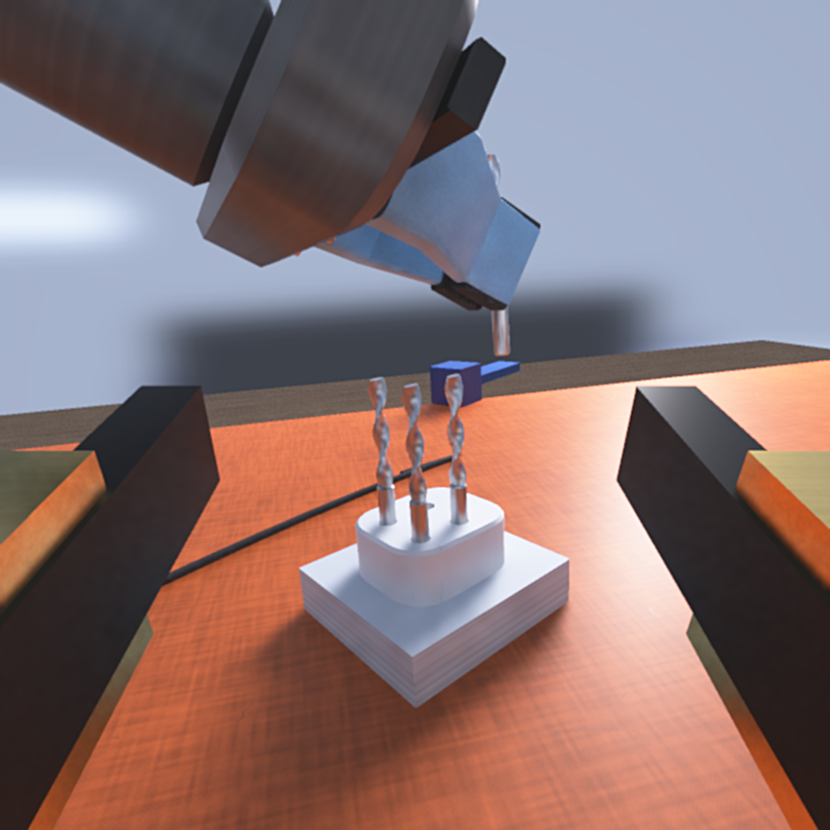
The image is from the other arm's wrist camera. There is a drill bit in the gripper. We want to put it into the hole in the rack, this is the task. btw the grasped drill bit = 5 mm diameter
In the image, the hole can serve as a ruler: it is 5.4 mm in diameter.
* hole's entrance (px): (426, 506)
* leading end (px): (502, 354)
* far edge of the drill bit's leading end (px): (501, 353)
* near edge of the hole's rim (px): (425, 509)
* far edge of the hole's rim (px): (426, 502)
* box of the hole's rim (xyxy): [417, 502, 434, 509]
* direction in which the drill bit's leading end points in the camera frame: [0.10, 0.96, 0.26]
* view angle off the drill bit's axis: 81 deg
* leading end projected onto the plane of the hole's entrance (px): (504, 486)
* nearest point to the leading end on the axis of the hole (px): (417, 366)
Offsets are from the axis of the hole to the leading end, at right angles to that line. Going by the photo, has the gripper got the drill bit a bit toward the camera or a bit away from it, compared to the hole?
A bit away from the camera, 14 mm.
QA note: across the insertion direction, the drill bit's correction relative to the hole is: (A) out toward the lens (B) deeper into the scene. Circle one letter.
A
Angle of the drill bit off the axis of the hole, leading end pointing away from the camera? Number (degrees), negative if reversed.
0
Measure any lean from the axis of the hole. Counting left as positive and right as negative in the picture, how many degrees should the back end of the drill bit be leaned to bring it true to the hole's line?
-2°
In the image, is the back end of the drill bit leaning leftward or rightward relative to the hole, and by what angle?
Leftward, 2°
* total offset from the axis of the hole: 29 mm
